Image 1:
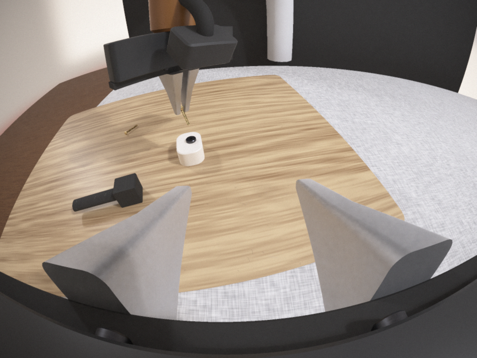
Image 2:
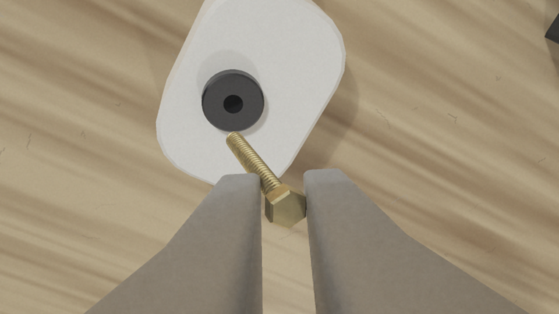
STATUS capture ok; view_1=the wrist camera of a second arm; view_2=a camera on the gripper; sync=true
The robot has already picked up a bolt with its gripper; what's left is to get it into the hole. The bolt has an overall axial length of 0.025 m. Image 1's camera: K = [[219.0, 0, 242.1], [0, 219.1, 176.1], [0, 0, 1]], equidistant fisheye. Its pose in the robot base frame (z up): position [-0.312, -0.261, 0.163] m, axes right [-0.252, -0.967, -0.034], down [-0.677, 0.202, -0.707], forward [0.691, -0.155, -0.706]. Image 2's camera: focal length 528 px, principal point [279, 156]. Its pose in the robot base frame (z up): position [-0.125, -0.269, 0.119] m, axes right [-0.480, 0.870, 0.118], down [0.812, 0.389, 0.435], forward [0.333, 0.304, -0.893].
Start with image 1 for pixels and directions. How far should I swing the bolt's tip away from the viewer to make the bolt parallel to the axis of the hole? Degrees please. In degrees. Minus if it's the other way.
-8
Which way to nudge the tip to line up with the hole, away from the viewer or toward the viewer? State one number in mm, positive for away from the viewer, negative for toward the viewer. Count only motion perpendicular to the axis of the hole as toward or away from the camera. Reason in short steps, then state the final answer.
Image 1: tip at [188, 124], hole at [190, 138]
Image 2: tip at [234, 139], hole at [233, 104]
Let g be the gap along the axis, d the offset away from image 1's camera, and s the offset to the right in image 1
s ≈ 1.0 mm
In image 1 it looks 16.0 mm out along the axis: 0.84 g + 0.55 d = 16.0
In image 2 it looks 5.7 mm out along the axis: 0.35 g + 0.81 d - 0.47 s = 5.7
Solving: g = 19.6 mm, d = -0.9 mm
So: 0.9
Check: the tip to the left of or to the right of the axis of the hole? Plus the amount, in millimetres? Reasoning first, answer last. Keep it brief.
Tip at [188, 124], hole at [190, 138]
Gap along the axis ≈ 19.6 mm
Pushed straight in, it lands at [191, 138]
Its miss has a component of 0.8 px to the right
Scale that way ≈ 0.85 px/mm
Offset = 0.8 / 0.85 = 0.9 mm
So: Right, 0.9 mm
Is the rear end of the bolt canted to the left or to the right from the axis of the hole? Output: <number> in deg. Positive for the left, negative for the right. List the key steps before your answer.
Tip at [188, 124]
20 mm back along its center line: [182, 111]
If it were straight, that would be at [185, 108]
The difference has a component of 3.3 px to the left
At about 0.94 px/mm, that's 3.3 / 0.94 = 3.5 mm
Its rear end leans asin(3.5 / 20) = 10° that way, so its tip points to the right
So: 10
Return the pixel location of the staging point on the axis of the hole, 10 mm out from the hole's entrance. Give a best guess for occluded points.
[189, 131]
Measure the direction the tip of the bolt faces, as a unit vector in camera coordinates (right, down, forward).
[0.16, 0.55, 0.82]
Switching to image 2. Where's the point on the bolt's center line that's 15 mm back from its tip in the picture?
[262, 176]
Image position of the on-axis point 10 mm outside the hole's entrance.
[235, 123]
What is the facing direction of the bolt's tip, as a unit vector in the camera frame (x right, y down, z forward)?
[-0.33, -0.37, 0.87]
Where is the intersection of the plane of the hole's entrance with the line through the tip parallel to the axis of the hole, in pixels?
[230, 98]
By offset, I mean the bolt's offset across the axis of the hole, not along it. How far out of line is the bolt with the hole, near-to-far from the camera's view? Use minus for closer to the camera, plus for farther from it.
-1.1 mm
